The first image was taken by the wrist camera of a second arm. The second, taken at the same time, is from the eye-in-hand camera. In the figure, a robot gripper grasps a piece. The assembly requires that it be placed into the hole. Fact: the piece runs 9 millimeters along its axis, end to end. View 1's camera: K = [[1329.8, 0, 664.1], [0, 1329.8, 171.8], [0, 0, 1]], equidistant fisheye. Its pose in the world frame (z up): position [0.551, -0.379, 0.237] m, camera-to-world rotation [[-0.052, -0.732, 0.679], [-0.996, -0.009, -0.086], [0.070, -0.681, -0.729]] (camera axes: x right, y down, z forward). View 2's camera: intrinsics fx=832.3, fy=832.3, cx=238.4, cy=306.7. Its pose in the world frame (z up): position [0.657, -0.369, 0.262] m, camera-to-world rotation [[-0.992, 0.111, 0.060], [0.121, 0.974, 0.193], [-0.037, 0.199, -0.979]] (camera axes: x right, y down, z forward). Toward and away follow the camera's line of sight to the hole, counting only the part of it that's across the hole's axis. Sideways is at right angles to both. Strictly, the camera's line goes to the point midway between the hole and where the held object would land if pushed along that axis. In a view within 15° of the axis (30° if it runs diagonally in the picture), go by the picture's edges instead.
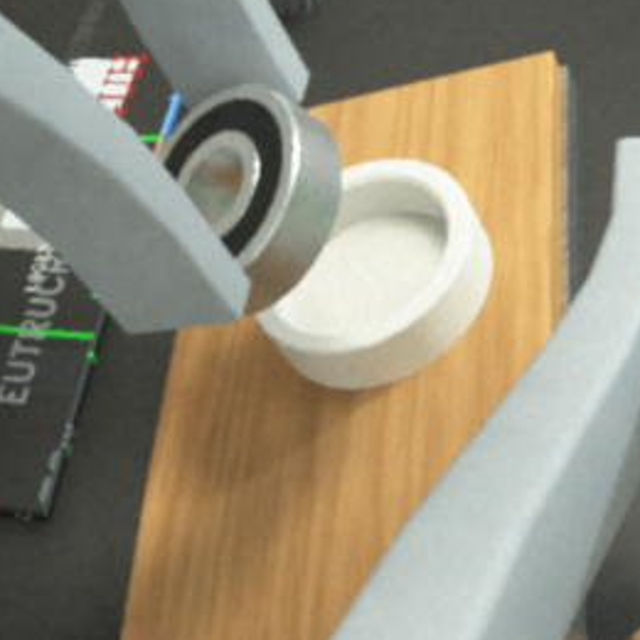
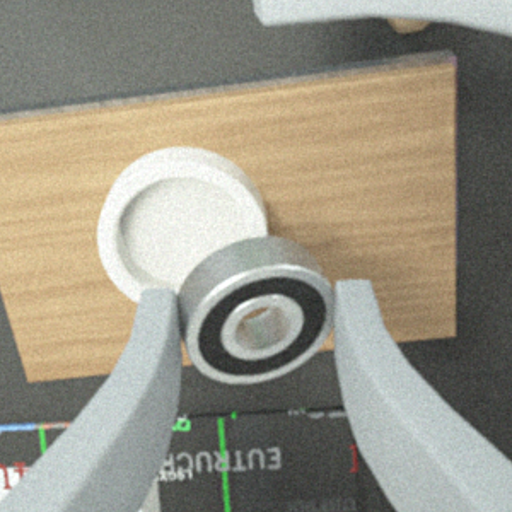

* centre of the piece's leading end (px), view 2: [249, 298]
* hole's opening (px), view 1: [355, 250]
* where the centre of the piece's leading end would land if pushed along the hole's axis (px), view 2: [247, 239]
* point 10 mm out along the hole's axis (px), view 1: [328, 208]
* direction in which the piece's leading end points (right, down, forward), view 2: [-0.28, -0.65, 0.70]
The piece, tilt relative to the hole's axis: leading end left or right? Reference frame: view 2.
left
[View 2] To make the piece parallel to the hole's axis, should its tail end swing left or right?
left
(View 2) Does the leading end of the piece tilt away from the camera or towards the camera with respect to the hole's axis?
towards
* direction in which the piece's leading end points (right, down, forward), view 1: [0.46, 0.37, 0.80]
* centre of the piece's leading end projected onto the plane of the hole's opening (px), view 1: [341, 326]
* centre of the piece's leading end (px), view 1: [259, 211]
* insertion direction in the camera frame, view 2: [0.00, -0.49, 0.87]
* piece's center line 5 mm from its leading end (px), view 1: [232, 197]
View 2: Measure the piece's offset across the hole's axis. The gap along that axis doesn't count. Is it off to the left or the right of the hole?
right
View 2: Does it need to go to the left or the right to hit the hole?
left
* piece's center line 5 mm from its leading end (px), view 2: [257, 315]
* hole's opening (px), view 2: [182, 243]
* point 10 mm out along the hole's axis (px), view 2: [180, 264]
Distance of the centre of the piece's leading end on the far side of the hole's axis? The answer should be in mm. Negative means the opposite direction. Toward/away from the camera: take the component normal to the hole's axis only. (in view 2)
-1.8
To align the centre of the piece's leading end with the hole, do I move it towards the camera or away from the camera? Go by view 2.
away
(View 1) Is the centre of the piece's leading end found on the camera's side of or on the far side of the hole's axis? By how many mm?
camera's side, 11.4 mm
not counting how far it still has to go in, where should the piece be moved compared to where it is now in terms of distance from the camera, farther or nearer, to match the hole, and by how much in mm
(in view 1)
farther, 11.4 mm
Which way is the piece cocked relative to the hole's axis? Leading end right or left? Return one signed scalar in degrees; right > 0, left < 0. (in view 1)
21
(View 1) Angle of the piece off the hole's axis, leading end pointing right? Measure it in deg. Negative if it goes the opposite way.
21
